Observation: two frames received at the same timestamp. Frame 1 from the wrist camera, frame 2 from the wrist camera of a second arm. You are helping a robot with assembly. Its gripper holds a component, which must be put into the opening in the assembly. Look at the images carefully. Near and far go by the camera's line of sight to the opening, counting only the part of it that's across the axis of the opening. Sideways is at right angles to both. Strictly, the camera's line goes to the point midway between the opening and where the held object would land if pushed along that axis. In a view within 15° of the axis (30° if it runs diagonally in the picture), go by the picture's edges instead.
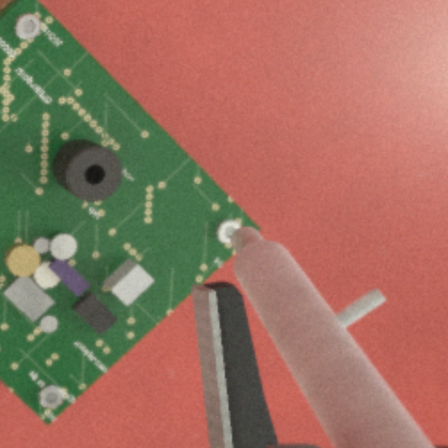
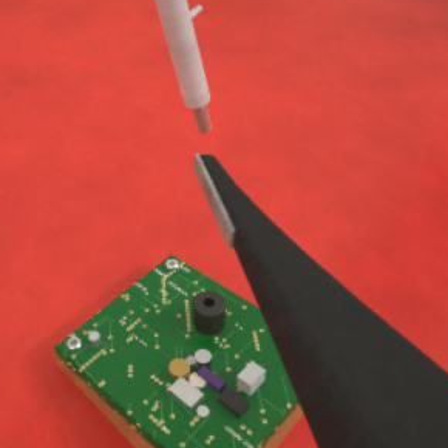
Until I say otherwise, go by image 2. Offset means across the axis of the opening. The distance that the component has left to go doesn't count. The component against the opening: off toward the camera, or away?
away
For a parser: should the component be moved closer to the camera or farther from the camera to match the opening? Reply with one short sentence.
It should be moved closer to the camera.
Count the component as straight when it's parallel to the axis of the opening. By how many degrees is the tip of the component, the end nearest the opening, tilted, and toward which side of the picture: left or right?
11° to the right
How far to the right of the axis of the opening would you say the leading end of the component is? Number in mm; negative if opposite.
-0.5
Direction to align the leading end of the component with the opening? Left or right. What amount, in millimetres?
0.5 mm right
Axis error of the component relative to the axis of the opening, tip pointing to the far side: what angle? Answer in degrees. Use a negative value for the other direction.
7
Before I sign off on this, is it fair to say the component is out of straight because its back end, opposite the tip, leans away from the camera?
No
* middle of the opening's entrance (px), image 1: (94, 174)
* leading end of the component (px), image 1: (245, 239)
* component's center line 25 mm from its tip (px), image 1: (293, 312)
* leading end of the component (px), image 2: (204, 129)
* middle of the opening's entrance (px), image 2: (208, 302)
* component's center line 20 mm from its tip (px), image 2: (189, 69)
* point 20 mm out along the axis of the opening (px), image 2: (208, 261)
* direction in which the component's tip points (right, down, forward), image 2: [0.31, 0.69, 0.65]
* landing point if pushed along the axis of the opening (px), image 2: (207, 295)
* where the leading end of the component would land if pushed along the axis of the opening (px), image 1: (94, 158)
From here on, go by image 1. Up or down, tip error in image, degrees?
Up 11°
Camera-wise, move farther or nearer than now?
Farther
